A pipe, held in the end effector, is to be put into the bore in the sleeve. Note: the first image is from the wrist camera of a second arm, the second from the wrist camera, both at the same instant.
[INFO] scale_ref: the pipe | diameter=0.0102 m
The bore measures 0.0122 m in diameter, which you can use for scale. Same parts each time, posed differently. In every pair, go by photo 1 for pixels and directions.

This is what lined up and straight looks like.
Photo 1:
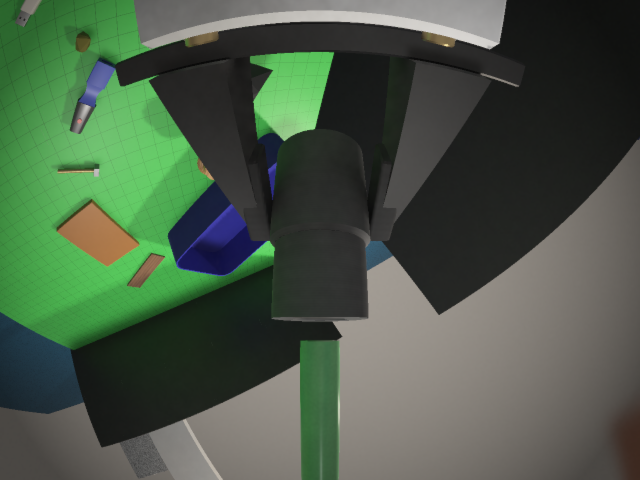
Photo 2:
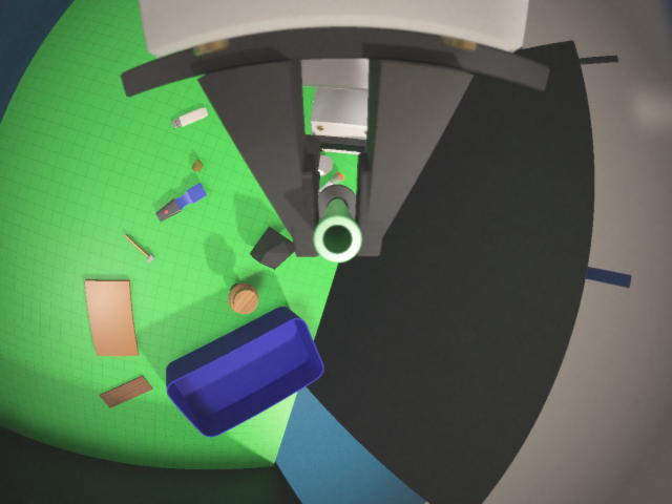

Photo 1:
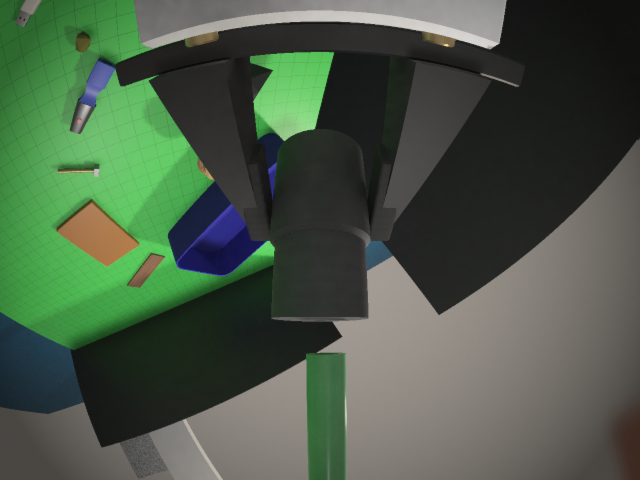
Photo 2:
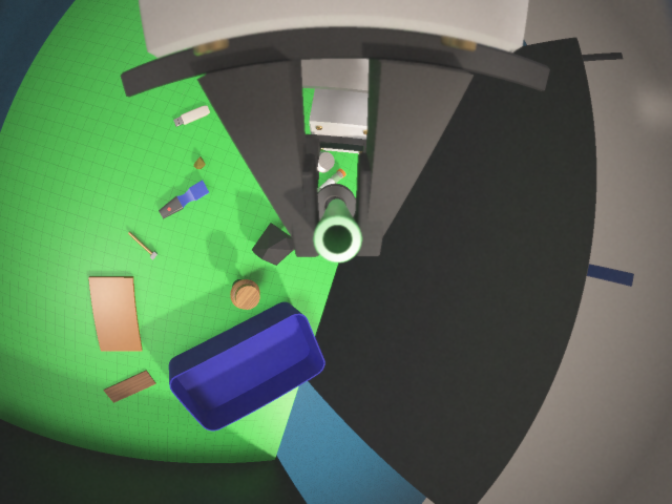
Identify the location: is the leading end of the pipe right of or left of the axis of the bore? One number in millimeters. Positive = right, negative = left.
2

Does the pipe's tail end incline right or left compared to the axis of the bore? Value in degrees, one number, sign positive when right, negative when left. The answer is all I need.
1

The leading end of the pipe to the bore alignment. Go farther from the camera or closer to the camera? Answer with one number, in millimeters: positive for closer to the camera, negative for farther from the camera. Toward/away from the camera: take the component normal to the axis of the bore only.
0
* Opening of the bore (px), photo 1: [320, 319]
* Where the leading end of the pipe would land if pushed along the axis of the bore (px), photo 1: [325, 319]

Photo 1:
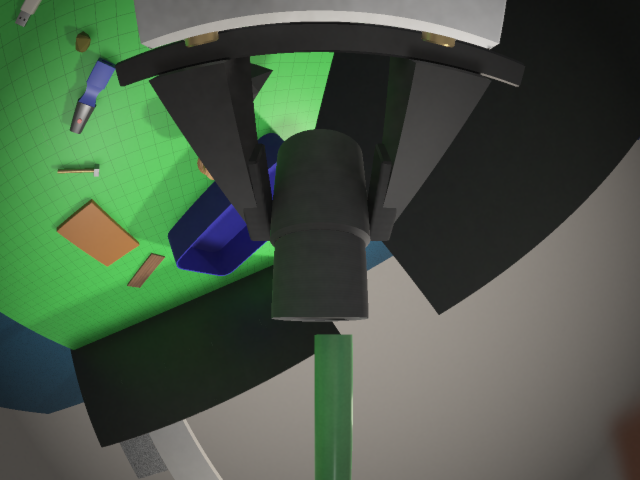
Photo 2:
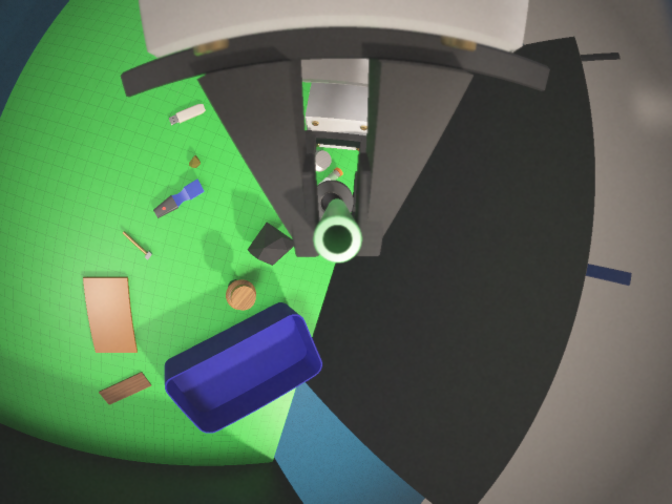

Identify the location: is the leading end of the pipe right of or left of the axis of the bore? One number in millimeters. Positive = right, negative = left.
4

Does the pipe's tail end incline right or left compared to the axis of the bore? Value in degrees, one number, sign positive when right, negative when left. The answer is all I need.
0

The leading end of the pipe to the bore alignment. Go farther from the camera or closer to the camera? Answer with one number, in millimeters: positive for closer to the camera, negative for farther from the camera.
2
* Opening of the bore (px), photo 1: [320, 319]
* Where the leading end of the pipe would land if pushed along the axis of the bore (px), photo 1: [333, 319]

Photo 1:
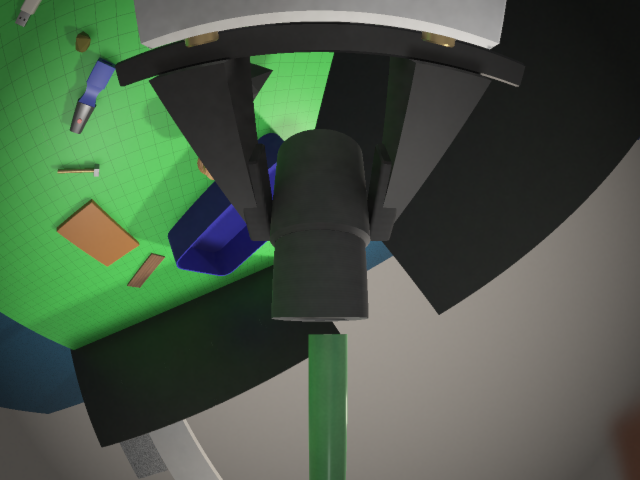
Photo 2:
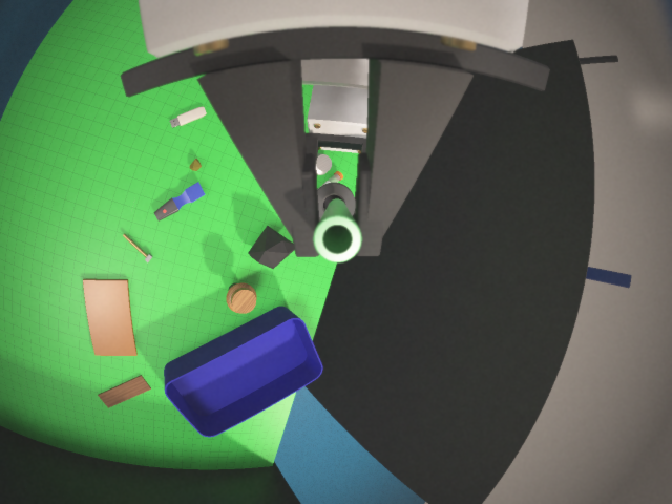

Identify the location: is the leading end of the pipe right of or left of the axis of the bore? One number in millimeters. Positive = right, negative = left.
2

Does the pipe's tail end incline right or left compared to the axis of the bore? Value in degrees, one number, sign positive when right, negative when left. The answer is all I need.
0

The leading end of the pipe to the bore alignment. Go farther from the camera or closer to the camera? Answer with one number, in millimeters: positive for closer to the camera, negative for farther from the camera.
1
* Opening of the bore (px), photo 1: [320, 319]
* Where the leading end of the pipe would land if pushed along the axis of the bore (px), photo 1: [327, 319]

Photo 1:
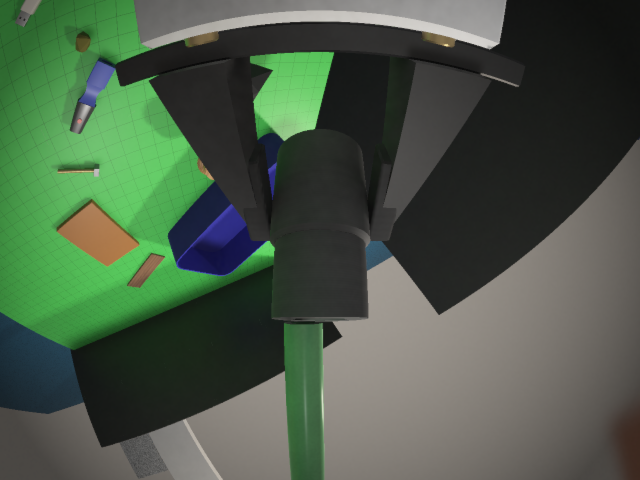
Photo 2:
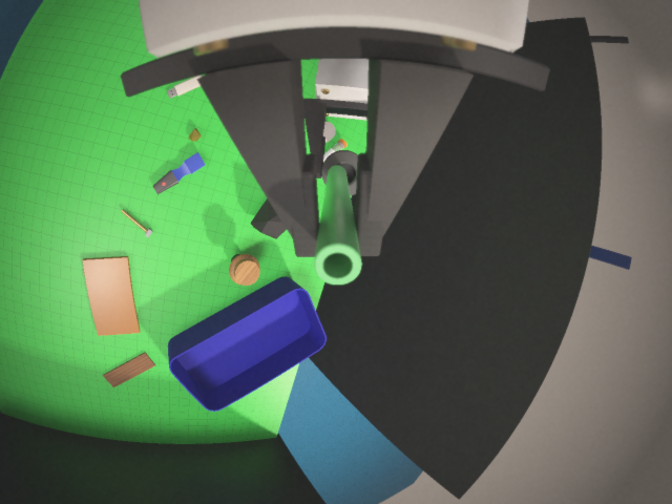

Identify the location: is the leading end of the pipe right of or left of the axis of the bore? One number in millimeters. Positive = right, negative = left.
-4

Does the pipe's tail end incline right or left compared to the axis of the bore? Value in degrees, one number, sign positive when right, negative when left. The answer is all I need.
1

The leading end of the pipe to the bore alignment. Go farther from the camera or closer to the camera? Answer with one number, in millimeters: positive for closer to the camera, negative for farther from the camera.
1
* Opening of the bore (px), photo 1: [320, 319]
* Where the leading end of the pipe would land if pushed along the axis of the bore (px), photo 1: [303, 319]

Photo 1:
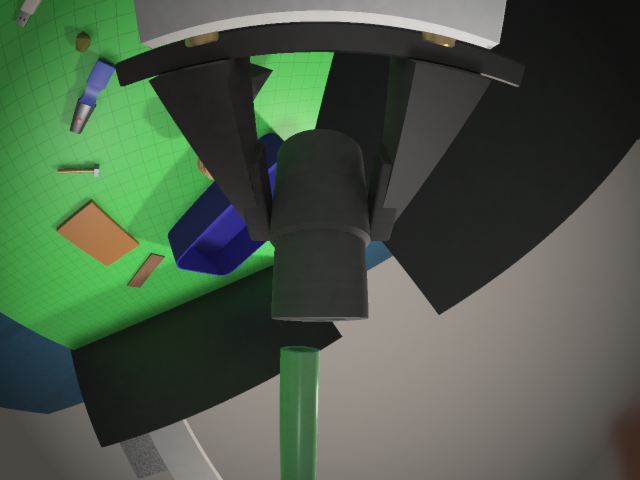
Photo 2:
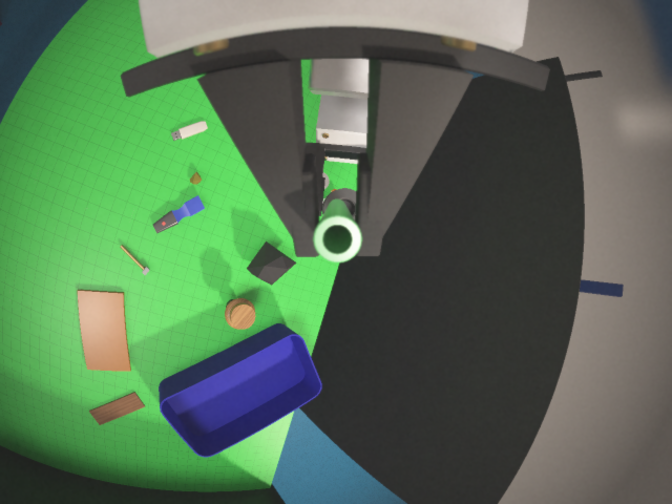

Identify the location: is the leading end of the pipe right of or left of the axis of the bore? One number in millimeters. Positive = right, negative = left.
-5

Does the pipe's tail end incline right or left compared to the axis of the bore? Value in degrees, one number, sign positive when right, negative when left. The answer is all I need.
-1

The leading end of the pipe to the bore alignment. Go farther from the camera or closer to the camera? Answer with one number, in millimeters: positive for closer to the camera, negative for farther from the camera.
0
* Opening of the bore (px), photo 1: [320, 319]
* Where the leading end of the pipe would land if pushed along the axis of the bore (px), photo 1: [300, 319]
